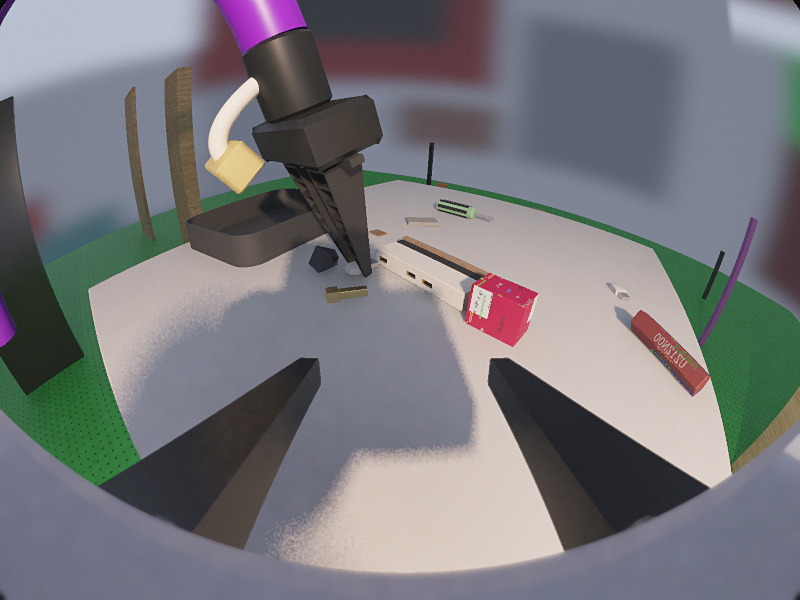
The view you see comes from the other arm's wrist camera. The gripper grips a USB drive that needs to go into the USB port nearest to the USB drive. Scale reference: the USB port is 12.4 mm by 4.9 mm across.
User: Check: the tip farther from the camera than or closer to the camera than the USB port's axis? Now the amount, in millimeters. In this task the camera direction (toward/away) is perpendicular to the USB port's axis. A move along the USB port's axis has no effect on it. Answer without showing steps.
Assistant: 0.0 mm
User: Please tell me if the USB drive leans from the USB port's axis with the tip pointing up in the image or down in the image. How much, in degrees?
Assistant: 0 degrees
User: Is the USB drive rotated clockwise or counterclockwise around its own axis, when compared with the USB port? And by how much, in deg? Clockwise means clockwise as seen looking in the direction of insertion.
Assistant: Can't tell exactly from this view: probably between 27 degrees clockwise and 9 degrees counterclockwise. I'd look again from closer, or from another side.
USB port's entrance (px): [383, 259]
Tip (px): [374, 262]
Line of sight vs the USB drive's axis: 57 degrees
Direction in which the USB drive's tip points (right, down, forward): [0.75, -0.32, 0.58]
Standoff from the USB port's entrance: 10.3 mm
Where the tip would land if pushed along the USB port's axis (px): [383, 259]
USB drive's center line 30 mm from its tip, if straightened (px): [349, 269]
